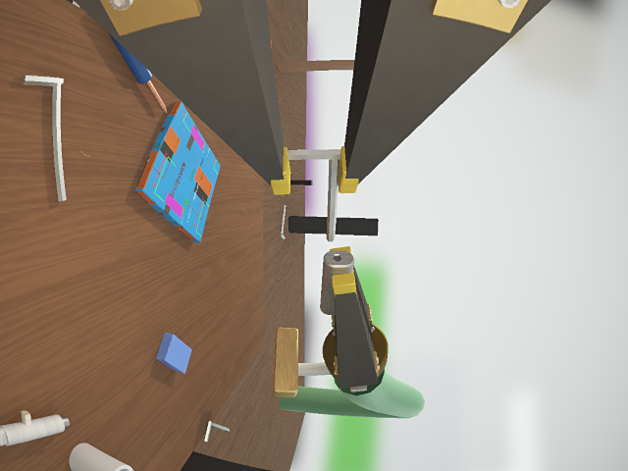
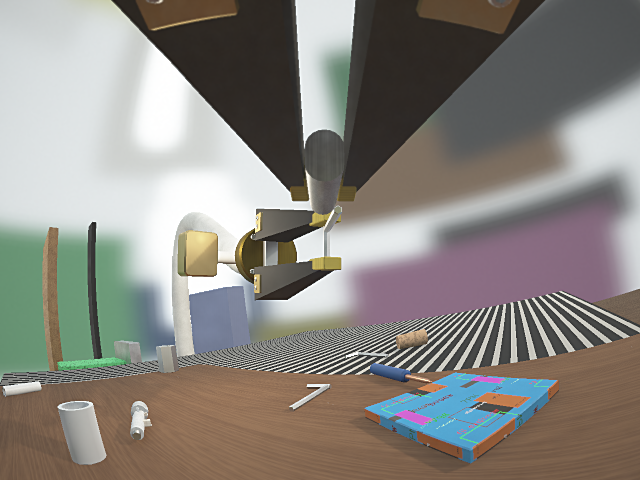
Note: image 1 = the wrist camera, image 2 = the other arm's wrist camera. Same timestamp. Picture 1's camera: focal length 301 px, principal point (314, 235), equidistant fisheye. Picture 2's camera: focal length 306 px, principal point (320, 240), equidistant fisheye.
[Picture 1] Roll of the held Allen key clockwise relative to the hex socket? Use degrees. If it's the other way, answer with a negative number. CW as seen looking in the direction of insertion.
0
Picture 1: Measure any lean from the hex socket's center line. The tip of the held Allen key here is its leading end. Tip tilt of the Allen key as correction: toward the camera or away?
As correction, the tip should be tilted 5° toward the camera.
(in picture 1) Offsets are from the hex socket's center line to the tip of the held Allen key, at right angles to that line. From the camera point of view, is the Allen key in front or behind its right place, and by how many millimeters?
Behind, 7 mm
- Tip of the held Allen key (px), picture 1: (330, 239)
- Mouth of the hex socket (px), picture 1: (337, 257)
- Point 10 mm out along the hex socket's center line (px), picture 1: (338, 245)
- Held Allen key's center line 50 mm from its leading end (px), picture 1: (334, 168)
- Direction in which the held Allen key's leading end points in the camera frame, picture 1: [0.01, 0.65, 0.76]
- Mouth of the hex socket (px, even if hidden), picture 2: (322, 199)
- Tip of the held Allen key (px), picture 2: (338, 209)
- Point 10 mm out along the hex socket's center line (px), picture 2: (322, 204)
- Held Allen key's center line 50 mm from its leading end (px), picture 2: (327, 227)
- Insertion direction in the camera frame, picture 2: [0.00, -0.11, -0.99]
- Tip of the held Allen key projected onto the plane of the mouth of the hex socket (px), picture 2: (339, 206)
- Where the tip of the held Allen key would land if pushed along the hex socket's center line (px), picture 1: (329, 247)
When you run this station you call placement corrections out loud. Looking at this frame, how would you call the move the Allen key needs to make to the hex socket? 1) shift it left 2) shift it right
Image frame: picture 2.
1
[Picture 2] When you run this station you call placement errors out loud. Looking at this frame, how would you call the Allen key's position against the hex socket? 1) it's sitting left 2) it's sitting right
2
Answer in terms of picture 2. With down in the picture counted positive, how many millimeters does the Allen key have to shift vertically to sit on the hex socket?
-4 mm
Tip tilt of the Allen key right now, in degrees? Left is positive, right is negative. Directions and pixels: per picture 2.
-5°
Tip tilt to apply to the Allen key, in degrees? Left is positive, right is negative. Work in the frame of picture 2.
+5°
